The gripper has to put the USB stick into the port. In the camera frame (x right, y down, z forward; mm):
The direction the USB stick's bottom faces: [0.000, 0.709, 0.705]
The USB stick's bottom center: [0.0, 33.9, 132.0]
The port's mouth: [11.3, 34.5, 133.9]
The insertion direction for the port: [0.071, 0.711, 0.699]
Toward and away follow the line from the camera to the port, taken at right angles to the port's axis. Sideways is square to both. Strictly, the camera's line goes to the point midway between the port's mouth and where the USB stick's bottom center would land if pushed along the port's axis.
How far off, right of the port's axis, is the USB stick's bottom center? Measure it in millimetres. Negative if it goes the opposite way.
-11
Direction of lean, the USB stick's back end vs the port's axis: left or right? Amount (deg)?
right, 4°
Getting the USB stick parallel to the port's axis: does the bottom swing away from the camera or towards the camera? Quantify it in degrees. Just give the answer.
0°
